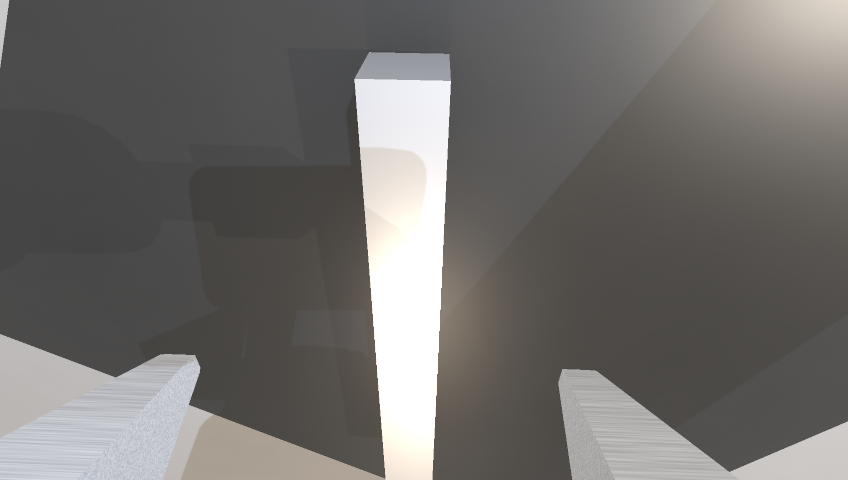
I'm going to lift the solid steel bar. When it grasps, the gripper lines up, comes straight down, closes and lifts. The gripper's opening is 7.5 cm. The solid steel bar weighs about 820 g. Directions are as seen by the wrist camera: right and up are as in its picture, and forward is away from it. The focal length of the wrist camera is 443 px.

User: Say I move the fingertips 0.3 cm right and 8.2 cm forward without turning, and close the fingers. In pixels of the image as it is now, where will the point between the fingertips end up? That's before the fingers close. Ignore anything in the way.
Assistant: [406, 307]

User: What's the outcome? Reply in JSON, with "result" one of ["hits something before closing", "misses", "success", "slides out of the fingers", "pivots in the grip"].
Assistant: {"result": "success"}
